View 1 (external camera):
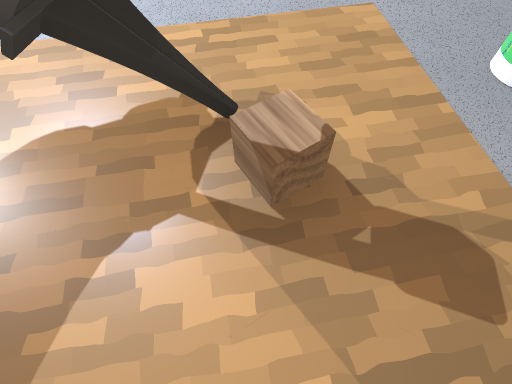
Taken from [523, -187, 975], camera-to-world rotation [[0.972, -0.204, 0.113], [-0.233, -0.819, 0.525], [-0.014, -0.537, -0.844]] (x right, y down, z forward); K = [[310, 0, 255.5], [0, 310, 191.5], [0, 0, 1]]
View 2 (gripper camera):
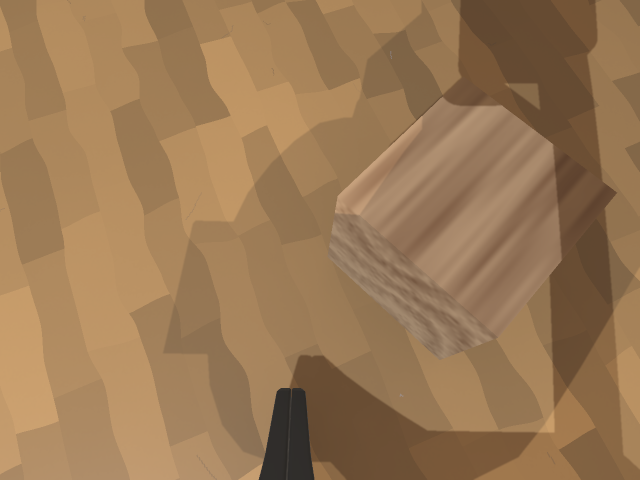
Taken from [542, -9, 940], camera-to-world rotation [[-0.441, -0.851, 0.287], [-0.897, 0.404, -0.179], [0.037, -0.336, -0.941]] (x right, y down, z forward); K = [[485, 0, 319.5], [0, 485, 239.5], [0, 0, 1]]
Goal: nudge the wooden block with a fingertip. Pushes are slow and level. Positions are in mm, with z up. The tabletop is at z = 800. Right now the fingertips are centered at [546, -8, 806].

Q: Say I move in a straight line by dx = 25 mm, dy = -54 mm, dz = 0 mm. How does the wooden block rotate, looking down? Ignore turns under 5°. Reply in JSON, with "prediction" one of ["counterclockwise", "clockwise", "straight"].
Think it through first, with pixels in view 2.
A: The push goes from [291, 401] to [419, 237].
In view 2, it goes mostly up.
The center of mass is at [450, 229]. Projected to the push's height, it's at [435, 248].
The push's line passes left of the center of mass.
Pushing up, left of the center of mass, turns it clockwise.
Answer: {"prediction": "clockwise"}

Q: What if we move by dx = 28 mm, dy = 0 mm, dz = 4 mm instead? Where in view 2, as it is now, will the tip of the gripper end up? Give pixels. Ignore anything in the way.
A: [247, 303]
